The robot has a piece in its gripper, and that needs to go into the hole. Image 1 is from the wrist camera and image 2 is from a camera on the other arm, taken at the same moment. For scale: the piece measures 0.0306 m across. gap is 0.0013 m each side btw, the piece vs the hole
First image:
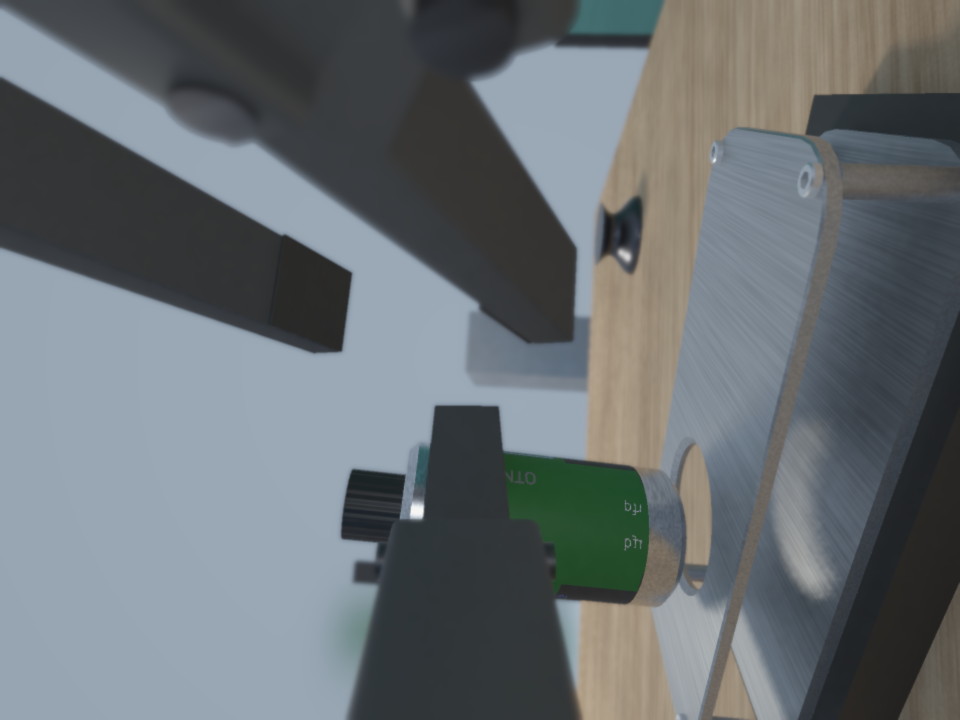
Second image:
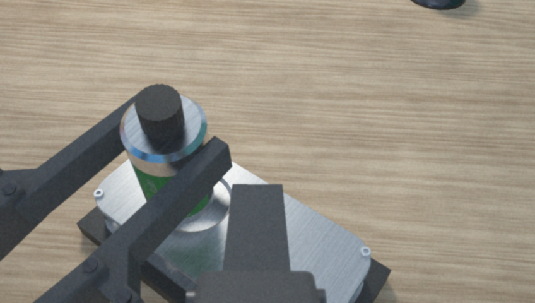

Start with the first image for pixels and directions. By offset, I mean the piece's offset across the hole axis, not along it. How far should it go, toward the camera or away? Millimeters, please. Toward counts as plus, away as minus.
-2.1 mm

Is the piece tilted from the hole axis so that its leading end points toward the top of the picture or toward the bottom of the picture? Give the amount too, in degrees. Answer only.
1.9 degrees down

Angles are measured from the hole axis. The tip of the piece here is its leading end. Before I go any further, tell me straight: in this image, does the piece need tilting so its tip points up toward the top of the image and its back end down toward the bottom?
Yes

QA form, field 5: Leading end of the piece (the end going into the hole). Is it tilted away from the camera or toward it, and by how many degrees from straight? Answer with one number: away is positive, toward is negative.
9.7°

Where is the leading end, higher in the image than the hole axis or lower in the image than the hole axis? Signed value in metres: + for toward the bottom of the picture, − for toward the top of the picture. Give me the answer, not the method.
0.0055

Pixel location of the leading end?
[660, 536]

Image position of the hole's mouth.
[686, 513]

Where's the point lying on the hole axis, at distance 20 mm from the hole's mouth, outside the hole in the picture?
[600, 507]

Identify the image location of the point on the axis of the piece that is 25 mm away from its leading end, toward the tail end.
[554, 525]

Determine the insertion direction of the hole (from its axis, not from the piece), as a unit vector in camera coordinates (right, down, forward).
[1.00, 0.05, -0.07]

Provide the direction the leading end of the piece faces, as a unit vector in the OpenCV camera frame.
[0.99, 0.13, 0.09]

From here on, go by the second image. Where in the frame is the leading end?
[181, 195]

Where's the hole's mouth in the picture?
[195, 199]

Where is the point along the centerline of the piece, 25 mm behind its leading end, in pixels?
[174, 169]

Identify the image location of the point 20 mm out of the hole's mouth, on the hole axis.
[190, 173]

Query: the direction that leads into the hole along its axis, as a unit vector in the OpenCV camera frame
[-0.01, 0.65, 0.76]

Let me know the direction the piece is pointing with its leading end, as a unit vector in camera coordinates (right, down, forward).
[-0.05, 0.51, 0.86]

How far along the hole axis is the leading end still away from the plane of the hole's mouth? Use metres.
0.0065 m

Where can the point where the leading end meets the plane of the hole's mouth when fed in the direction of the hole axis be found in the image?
[182, 203]

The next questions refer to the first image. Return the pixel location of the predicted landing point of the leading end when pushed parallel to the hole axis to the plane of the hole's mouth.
[689, 538]
